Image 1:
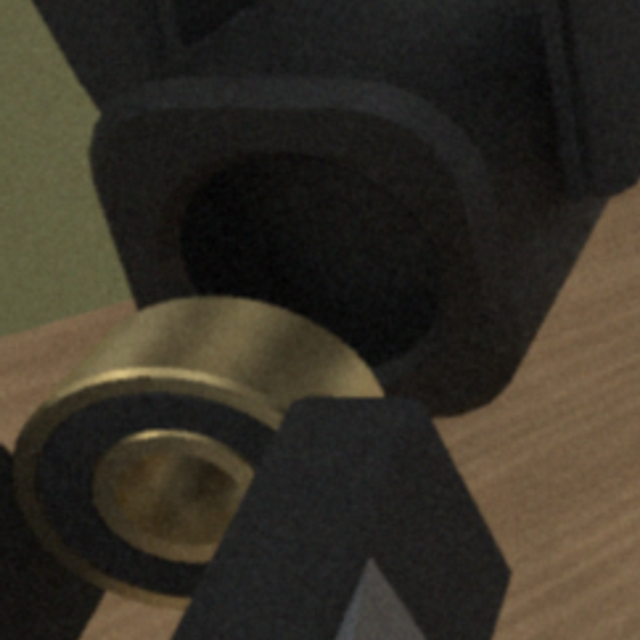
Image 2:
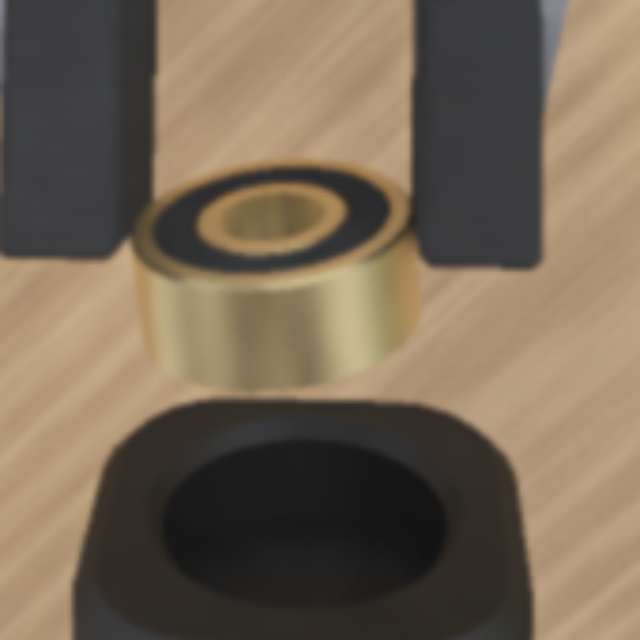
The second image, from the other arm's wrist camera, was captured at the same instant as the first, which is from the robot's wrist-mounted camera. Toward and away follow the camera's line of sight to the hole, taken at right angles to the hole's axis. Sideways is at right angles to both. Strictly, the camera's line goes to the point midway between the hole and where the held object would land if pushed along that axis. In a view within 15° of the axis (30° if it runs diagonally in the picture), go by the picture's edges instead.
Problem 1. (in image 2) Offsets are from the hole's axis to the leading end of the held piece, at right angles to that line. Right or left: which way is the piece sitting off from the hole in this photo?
left
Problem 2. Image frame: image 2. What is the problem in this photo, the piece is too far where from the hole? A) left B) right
A
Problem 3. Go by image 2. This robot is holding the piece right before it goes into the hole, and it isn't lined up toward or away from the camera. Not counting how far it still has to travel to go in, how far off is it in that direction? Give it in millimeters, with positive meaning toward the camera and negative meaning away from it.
-2.2 mm
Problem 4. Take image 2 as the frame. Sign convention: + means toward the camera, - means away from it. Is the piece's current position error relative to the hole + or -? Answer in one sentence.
The error is -.
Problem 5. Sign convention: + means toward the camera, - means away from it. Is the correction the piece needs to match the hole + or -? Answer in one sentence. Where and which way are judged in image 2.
The correction is +.
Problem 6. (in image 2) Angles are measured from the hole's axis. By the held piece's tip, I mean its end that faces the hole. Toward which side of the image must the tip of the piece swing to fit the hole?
Left
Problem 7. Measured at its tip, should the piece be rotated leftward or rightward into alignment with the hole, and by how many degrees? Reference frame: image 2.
Leftward, 6°
